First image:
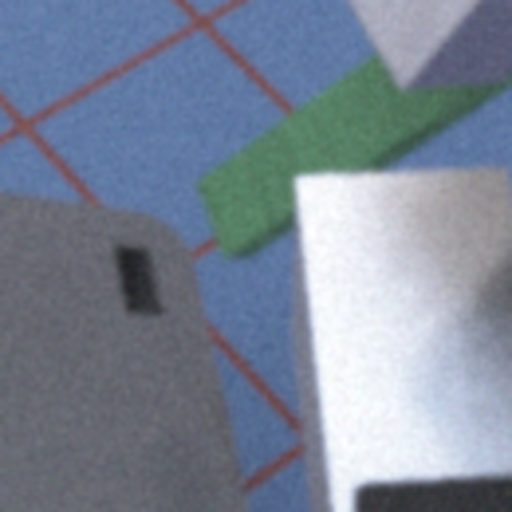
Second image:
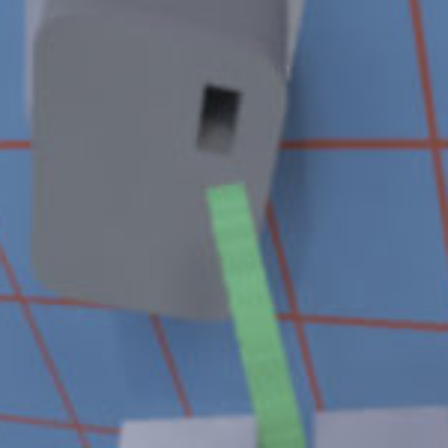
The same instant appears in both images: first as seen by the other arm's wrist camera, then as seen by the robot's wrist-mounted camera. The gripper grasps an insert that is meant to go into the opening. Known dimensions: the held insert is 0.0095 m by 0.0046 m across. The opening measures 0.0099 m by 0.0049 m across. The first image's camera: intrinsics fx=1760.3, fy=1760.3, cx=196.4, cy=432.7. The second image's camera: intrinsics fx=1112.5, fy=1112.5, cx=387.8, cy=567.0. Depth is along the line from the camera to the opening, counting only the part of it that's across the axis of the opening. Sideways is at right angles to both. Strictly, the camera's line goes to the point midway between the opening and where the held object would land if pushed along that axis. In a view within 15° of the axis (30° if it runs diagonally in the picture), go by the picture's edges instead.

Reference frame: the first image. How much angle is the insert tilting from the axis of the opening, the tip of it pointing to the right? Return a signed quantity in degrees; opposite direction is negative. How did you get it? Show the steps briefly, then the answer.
Tip at (221, 220)
20 mm back along its center line: (346, 135)
If it were straight, that would be at (310, 109)
The difference has a component of 45.0 px to the right
At about 9.49 px/mm, that's 45.0 / 9.49 = 4.7 mm
Its rear end leans asin(4.7 / 20) = 14° that way, so its tip points to the left
=> -14
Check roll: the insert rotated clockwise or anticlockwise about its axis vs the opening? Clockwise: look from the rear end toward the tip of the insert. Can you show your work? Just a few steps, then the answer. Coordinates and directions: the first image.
Across its tip, its midline runs from (207, 183) to (235, 258)
Matched to the opening, that would run from (215, 184) to (227, 257)
So it's rolled about 16° anticlockwise
=> anticlockwise
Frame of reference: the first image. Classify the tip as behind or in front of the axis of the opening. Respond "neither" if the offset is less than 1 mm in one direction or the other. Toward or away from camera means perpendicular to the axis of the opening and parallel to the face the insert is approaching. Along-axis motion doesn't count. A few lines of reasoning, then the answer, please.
The first image: tip at (221, 220), opening at (138, 280)
The second image: tip at (229, 213), opening at (218, 121)
Let g be the gap along the axis, d the offset away from the first image's camera, and s the offset to the right in the first image
s ≈ 3.4 mm
In the first image it looks 11.1 mm out along the axis: 0.71 g + 0.71 d - 0.01 s = 11.1
In the second image it looks 10.7 mm out along the axis: 0.53 g - 0.6 d + 0.59 s = 10.7
Solving: g = 16.0 mm, d = -0.3 mm
=> neither
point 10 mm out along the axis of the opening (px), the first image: (175, 232)
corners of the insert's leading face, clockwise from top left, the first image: (194, 183), (220, 183), (249, 258), (222, 259)
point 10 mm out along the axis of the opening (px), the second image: (214, 165)
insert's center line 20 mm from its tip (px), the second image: (257, 334)
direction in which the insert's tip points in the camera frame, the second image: [-0.23, -0.87, 0.44]
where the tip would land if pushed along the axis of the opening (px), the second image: (233, 140)
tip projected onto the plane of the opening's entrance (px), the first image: (159, 299)
